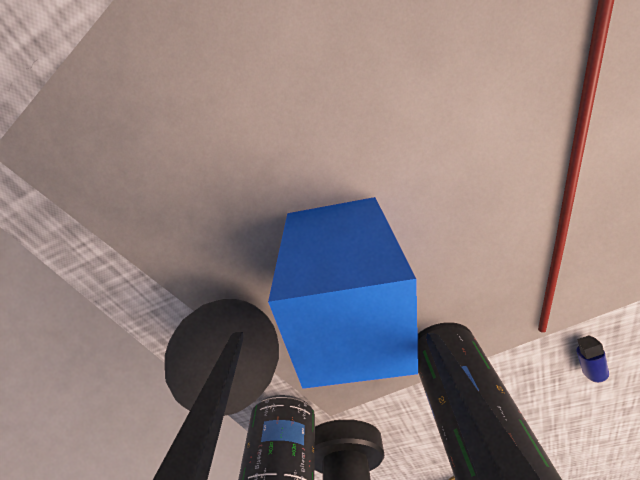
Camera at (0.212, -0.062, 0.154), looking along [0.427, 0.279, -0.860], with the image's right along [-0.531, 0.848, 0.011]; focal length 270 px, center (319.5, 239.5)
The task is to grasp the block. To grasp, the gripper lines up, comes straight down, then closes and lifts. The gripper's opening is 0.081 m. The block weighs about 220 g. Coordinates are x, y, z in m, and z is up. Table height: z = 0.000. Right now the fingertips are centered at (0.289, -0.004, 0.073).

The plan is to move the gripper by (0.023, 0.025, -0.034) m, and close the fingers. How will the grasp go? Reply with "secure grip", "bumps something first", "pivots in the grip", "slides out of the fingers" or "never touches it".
slides out of the fingers

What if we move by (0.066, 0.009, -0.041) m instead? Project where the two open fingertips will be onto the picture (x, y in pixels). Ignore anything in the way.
(229, 346) and (348, 347)

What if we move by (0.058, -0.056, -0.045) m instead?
(137, 297) and (269, 298)

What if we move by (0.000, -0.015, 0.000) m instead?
(211, 322) and (401, 323)

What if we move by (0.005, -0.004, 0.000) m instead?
(231, 338) and (412, 339)

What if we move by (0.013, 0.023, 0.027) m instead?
(267, 428) and (469, 428)

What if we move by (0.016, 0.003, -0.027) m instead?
(247, 313) and (393, 314)

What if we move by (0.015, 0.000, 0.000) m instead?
(230, 353) and (404, 353)

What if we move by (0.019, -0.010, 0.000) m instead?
(206, 350) and (382, 351)
